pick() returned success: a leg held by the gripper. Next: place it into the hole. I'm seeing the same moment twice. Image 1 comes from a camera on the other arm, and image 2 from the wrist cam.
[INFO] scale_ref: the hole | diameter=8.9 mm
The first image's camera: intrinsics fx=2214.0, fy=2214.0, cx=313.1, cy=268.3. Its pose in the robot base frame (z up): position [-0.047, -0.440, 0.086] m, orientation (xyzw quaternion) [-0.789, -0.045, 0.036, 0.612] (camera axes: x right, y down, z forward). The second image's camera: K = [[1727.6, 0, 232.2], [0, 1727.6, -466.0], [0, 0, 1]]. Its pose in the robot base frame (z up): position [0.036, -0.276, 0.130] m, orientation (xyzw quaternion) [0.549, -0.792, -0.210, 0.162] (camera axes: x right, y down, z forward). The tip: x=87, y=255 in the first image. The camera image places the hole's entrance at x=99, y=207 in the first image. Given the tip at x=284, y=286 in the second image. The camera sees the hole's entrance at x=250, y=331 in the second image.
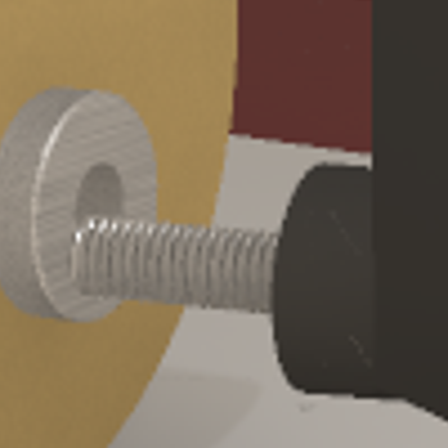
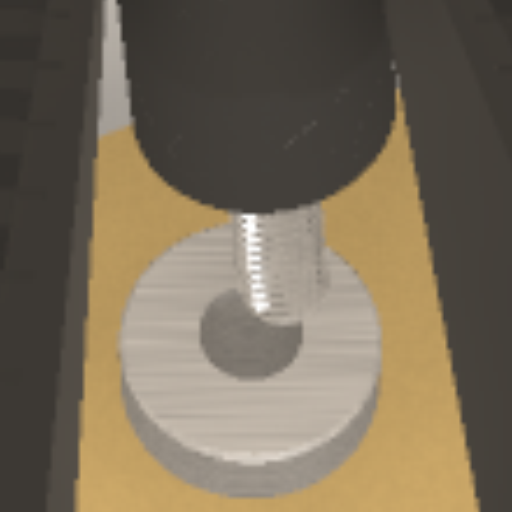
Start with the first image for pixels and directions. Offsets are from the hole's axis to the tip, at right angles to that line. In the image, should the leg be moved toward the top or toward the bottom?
Top

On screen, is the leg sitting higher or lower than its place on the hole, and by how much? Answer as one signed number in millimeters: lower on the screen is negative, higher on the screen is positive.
-5 mm

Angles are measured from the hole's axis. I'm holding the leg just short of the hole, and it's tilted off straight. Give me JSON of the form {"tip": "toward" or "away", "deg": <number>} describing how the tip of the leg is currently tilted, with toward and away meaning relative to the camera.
{"tip": "toward", "deg": 5}

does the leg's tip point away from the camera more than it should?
no

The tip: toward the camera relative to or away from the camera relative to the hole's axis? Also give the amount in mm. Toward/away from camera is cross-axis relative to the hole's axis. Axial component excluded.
toward, 2 mm

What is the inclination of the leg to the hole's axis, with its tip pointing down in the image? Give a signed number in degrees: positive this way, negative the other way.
+1

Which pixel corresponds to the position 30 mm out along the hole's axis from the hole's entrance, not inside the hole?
x=378, y=240

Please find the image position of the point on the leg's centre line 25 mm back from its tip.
x=328, y=279

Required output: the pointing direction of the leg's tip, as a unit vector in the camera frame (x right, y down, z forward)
[-0.93, -0.09, 0.36]

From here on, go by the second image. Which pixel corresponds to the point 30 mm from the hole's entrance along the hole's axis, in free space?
x=255, y=89

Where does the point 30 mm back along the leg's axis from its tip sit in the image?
x=258, y=46

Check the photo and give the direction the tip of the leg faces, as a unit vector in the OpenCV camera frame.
[0.08, 0.85, 0.51]

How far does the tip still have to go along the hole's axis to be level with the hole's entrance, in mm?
0 mm

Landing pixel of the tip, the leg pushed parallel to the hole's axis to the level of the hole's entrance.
x=283, y=289

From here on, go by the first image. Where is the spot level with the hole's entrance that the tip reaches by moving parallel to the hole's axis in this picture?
x=83, y=254

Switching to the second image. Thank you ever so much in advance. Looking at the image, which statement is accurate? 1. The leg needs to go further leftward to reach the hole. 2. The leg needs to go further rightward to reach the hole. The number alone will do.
1

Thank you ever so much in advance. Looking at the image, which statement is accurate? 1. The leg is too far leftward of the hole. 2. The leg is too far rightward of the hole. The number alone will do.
2

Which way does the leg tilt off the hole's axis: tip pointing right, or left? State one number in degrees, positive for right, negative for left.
+5

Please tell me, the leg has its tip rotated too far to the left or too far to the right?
Too far to the right.
